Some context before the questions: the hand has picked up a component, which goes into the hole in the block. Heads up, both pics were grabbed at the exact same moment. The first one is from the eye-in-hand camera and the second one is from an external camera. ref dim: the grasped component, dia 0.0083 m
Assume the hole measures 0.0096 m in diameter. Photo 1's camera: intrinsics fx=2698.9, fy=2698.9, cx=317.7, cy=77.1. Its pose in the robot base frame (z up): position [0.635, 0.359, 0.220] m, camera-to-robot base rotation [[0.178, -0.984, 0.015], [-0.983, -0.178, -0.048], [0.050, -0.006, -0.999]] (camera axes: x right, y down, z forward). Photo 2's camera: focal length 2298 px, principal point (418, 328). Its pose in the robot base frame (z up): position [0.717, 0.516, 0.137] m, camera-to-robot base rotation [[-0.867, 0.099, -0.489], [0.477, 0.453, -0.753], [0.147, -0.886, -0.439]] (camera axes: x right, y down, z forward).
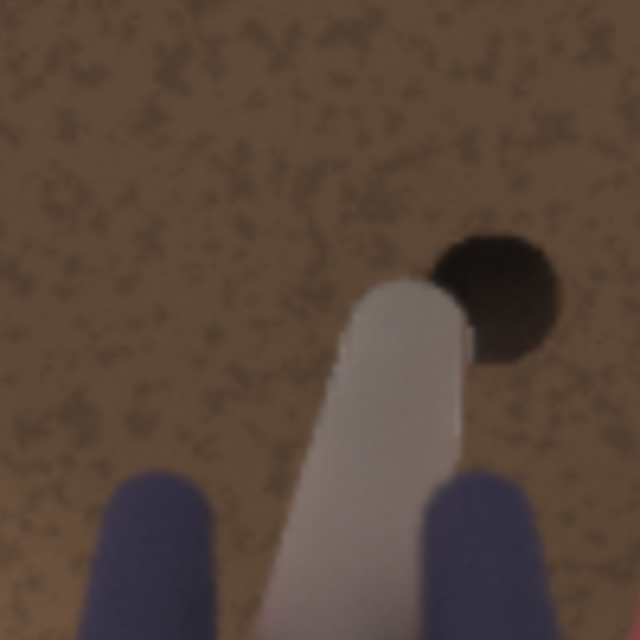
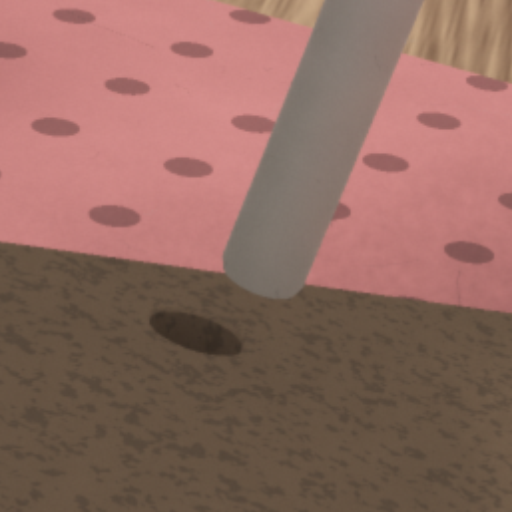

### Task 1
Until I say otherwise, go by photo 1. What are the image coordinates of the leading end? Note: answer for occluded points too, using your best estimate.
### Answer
(408, 336)

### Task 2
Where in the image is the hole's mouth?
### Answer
(492, 300)

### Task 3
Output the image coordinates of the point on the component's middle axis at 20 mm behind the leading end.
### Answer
(388, 430)

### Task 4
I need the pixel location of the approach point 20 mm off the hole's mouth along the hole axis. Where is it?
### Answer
(513, 388)

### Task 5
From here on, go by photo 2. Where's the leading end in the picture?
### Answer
(259, 278)

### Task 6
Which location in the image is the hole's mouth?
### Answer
(197, 331)

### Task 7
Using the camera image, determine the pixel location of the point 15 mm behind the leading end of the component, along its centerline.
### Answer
(316, 141)

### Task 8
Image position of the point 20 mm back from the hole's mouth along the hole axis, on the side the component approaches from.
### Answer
(258, 146)

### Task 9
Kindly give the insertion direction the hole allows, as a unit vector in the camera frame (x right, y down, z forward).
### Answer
[-0.33, 0.88, 0.34]

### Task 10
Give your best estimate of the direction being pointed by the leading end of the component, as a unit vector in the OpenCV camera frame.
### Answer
[-0.38, 0.83, 0.40]

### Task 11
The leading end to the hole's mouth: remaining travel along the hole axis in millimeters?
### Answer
9.0 mm

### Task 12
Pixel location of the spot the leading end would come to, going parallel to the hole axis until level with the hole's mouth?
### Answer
(231, 361)

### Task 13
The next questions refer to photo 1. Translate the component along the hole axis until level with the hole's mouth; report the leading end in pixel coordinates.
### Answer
(404, 299)

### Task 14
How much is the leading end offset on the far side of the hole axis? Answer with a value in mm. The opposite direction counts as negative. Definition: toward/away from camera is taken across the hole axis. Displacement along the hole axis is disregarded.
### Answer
-1.2

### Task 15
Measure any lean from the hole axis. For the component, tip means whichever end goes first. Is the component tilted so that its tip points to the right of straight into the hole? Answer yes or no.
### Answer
yes

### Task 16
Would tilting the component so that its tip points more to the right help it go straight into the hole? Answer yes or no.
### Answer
no

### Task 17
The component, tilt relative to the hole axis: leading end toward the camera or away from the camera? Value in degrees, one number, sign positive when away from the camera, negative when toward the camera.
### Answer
1

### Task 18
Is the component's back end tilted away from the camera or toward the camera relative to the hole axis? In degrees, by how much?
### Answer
1 degree toward

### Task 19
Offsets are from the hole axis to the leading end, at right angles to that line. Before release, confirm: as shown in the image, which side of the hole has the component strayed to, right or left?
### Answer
Left
